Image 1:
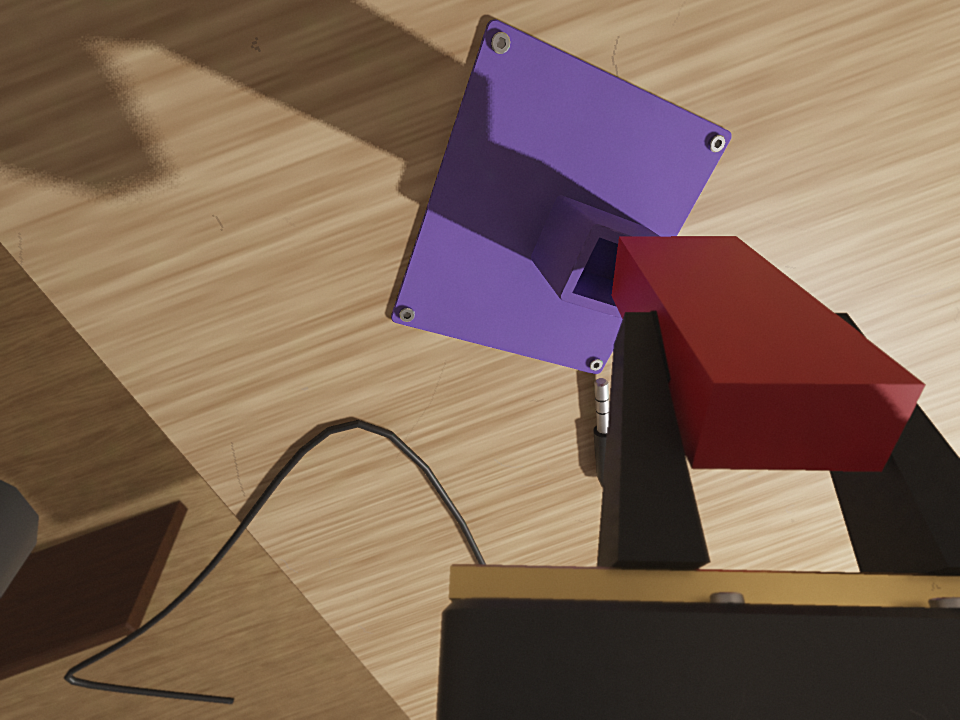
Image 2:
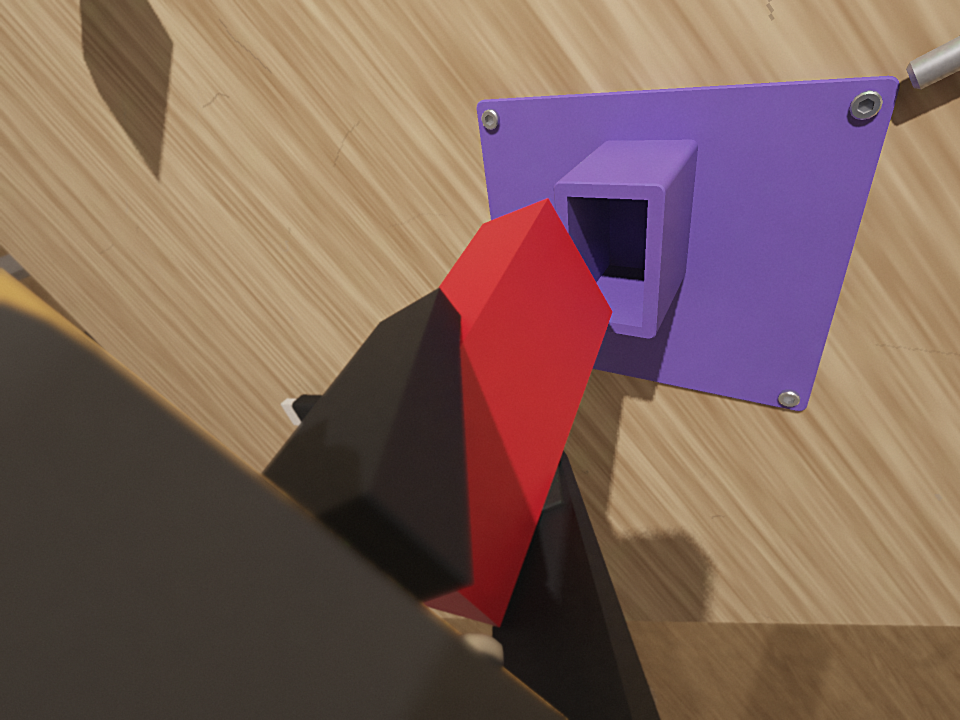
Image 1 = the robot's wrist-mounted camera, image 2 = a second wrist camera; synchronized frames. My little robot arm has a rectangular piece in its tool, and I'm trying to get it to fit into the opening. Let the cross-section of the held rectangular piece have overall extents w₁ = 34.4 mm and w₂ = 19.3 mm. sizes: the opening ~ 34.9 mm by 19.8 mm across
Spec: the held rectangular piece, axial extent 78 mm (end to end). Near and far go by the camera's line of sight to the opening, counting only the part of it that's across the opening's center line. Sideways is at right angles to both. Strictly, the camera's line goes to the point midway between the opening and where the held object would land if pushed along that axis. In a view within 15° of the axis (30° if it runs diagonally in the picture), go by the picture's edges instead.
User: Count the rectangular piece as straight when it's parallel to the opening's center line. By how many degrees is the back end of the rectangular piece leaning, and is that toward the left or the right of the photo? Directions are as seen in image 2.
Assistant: 9.8°, toward the right.
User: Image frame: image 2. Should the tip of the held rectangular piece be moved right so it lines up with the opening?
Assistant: Yes
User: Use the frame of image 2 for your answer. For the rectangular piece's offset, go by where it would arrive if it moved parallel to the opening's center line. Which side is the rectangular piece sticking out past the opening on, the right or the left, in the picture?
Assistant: left
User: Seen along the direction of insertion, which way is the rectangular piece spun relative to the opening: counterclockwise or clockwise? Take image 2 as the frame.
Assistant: It's spun counterclockwise.
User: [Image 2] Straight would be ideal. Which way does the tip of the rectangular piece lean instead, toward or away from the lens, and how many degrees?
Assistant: Toward the lens, 6.2°
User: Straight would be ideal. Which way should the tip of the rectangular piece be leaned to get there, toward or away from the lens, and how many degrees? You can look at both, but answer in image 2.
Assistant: Away from the lens, 6.2°
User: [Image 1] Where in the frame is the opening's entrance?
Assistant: (630, 280)
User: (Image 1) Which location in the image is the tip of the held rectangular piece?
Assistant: (671, 266)
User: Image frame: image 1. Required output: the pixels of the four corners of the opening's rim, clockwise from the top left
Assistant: (599, 237), (687, 268), (657, 319), (572, 292)
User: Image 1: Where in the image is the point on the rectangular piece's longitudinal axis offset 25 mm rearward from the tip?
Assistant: (699, 301)
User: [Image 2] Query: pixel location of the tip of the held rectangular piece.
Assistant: (548, 268)
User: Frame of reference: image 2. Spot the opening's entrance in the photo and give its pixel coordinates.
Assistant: (605, 264)
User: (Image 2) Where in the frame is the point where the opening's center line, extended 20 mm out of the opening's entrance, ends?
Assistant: (578, 301)
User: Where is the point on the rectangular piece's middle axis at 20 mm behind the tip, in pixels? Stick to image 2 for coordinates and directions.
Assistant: (521, 321)
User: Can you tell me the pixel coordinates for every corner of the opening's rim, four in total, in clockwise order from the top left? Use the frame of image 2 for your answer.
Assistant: (567, 196), (648, 199), (641, 327), (572, 316)
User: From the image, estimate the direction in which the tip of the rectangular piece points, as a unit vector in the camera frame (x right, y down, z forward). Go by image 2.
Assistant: [0.39, -0.70, 0.60]
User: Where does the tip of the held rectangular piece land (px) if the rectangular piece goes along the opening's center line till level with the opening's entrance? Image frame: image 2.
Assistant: (566, 248)
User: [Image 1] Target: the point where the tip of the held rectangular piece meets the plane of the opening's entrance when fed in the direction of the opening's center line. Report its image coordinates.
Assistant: (654, 254)
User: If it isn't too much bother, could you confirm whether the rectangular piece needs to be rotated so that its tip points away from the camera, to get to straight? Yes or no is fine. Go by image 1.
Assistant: No
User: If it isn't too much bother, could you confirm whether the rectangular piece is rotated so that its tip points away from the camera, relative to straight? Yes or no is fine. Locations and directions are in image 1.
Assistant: Yes
